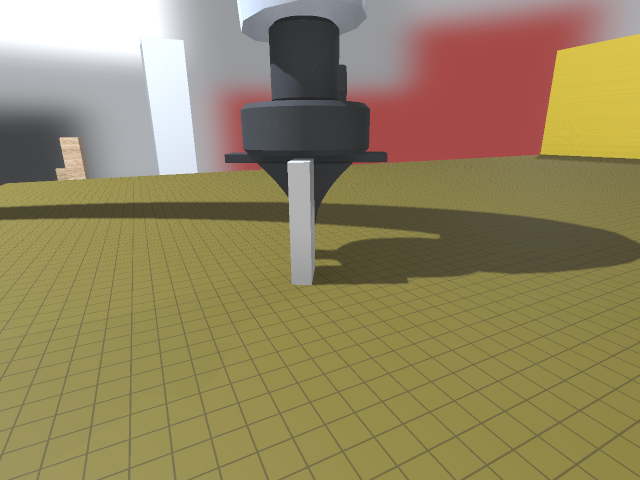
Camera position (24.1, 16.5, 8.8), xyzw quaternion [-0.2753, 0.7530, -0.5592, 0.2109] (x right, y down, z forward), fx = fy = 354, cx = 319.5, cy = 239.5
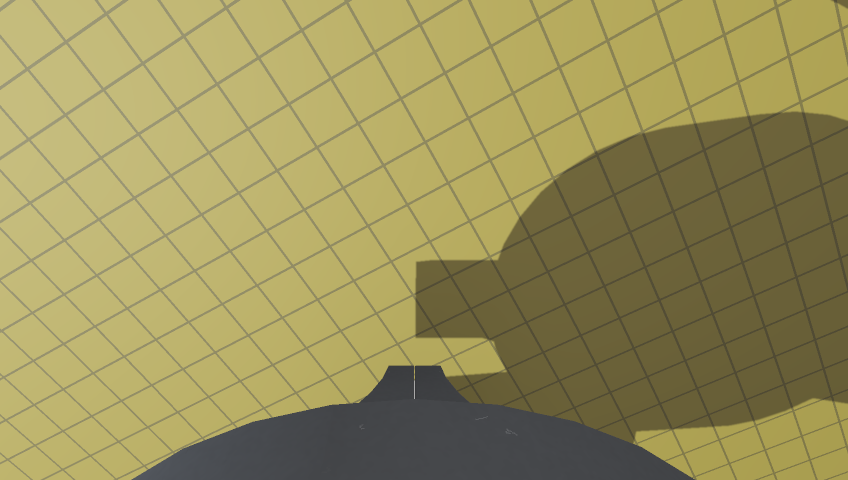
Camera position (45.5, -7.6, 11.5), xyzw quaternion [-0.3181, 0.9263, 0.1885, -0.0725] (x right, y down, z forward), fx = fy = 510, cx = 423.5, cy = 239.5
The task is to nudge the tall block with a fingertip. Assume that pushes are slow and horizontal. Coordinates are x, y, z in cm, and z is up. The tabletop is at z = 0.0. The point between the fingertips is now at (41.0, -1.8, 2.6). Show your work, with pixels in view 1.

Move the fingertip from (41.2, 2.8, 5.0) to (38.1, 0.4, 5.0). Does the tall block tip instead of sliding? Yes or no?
Center of mass: (302, 220)
Path: (253, 198) to (318, 198)
The push is 5.0 cm up, and the edge of the base is 0.6 cm past the center of mass.
Tipping takes table friction over about 0.1, and most tables have more.
Answer: Yes
